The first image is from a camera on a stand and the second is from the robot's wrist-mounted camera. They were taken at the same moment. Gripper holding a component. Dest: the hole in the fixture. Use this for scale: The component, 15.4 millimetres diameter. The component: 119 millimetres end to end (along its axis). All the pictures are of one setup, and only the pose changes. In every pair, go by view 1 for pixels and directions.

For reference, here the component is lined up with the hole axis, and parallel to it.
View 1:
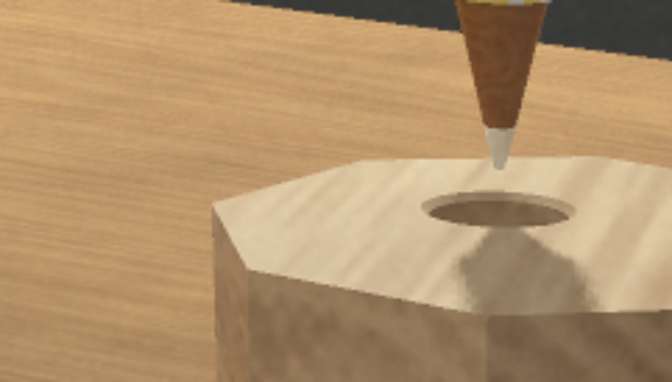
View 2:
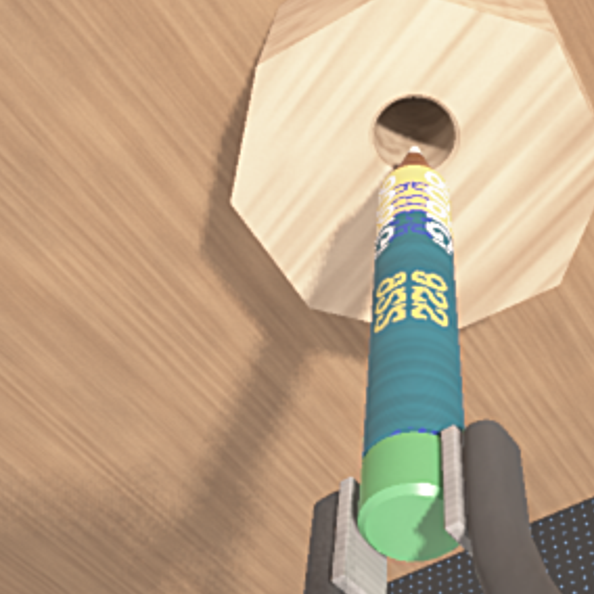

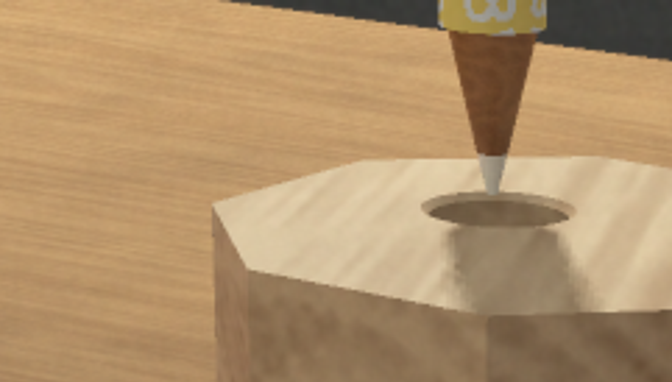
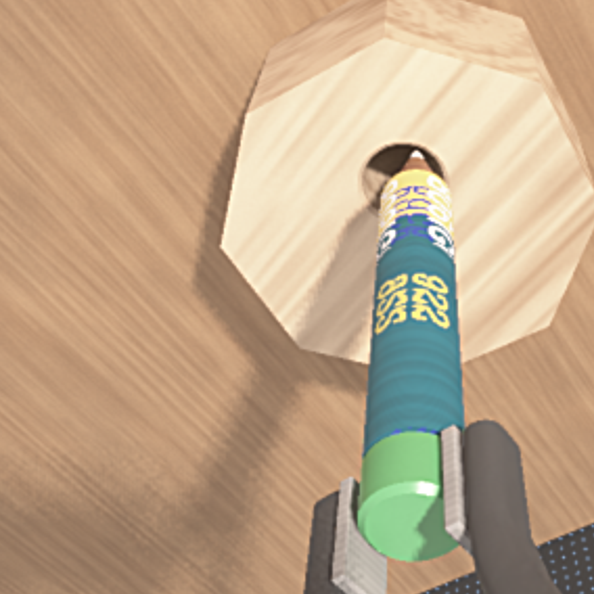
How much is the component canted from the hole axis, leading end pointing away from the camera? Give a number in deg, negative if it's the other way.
0

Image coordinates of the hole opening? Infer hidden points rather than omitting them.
(498, 209)

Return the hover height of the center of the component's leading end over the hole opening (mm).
0.2 mm

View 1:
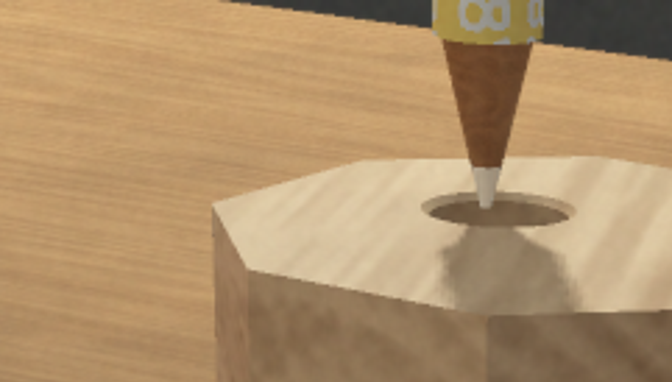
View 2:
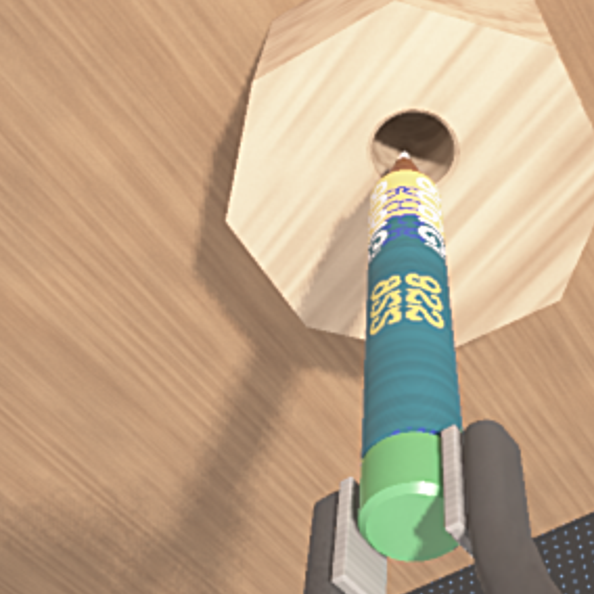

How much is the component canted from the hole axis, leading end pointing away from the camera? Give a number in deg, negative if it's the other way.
0

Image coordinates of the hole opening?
(498, 209)

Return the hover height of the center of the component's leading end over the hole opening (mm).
0.5 mm

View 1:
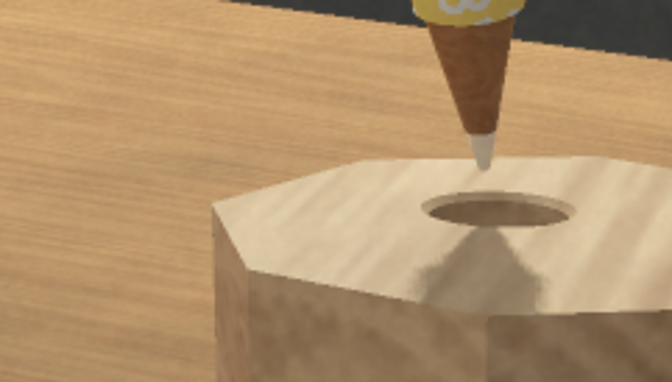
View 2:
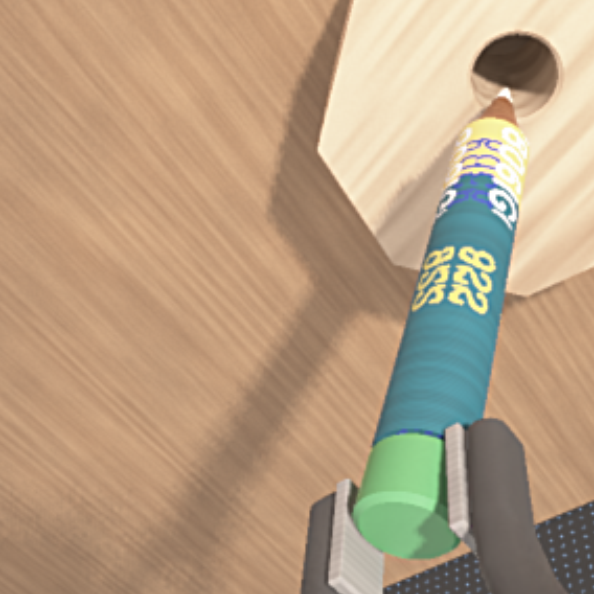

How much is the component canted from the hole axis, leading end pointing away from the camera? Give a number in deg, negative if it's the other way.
12

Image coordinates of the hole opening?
(498, 209)

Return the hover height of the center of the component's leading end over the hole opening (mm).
6.1 mm
